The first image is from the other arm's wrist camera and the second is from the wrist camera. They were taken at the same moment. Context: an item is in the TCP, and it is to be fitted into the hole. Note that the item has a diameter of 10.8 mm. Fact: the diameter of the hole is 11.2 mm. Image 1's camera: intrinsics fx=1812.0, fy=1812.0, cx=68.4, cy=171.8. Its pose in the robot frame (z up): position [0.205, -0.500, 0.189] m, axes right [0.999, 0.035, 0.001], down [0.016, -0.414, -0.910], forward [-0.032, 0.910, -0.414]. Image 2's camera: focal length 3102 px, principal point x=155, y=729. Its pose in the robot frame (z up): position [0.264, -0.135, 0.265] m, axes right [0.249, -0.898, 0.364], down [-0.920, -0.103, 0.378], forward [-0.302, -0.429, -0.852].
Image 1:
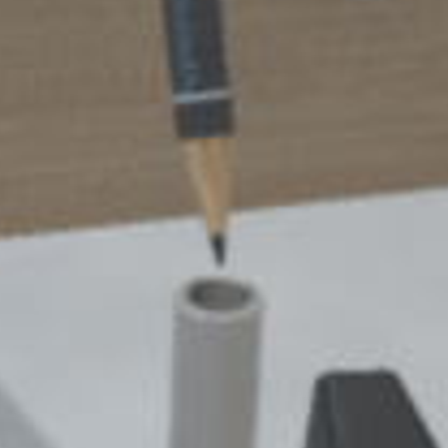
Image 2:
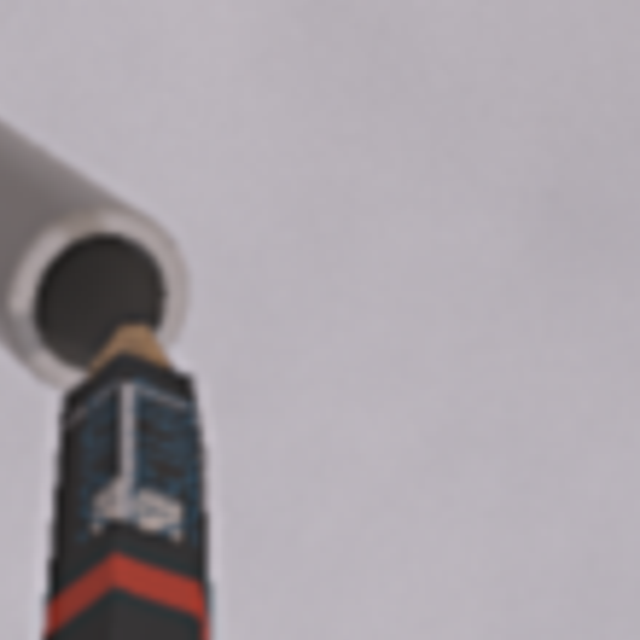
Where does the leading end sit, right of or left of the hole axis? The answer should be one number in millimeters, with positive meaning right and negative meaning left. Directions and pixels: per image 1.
0.2

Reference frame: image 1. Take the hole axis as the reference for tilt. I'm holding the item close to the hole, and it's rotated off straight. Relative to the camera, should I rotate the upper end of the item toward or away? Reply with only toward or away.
toward

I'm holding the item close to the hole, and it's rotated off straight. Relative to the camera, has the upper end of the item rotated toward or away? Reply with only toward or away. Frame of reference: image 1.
away
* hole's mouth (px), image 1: x=218, y=295
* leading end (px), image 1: x=220, y=266
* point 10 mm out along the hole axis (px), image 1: x=220, y=242
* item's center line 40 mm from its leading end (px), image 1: x=194, y=26
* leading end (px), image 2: x=135, y=322
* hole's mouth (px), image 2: x=100, y=302
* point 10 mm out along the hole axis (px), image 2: x=146, y=337
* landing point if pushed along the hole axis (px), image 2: x=108, y=302
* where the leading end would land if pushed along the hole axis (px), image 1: x=219, y=297
